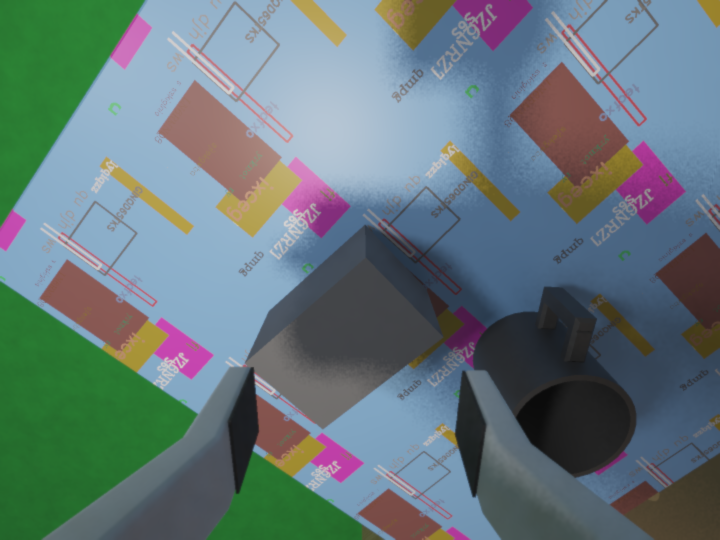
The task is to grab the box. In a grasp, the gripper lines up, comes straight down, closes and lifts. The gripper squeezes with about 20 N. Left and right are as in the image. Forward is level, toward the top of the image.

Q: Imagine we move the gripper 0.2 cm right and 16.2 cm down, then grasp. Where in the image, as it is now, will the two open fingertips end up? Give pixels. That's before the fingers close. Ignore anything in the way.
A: (320, 231) and (405, 233)

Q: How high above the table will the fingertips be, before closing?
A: 2.4 cm

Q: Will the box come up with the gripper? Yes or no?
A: No
